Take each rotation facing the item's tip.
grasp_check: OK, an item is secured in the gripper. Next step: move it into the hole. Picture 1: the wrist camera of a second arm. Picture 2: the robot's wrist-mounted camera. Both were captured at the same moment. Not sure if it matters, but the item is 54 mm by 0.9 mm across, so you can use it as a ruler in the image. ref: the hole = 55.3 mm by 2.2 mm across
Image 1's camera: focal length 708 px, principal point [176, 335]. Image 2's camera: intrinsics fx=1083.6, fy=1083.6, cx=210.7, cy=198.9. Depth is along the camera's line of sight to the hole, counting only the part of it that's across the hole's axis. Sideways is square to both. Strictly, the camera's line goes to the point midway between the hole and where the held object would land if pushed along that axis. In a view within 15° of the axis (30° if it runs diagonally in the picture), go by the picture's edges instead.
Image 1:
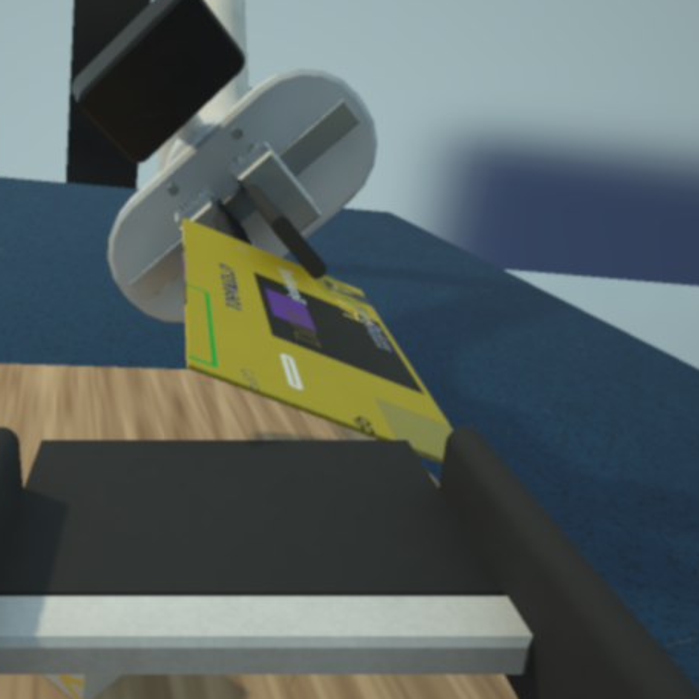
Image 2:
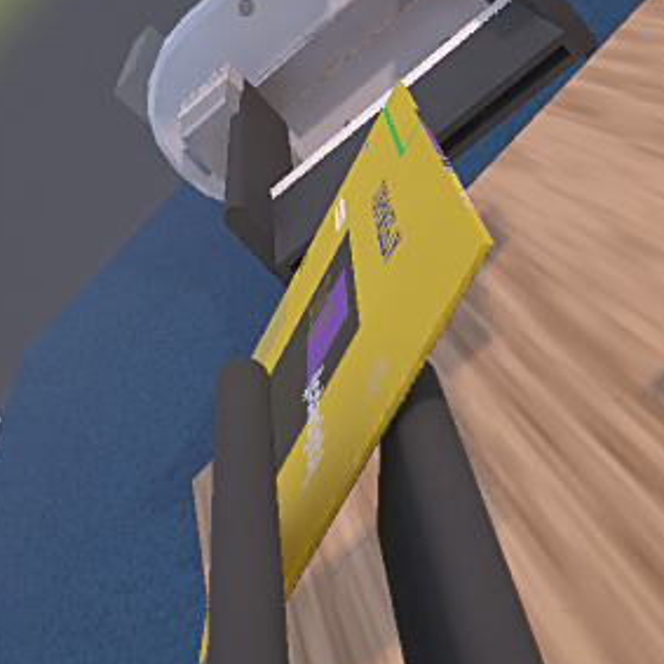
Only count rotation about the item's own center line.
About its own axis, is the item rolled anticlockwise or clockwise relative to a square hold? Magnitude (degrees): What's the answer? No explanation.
anticlockwise, 26°
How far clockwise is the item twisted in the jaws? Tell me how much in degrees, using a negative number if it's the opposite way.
-26
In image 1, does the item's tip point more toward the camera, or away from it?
toward
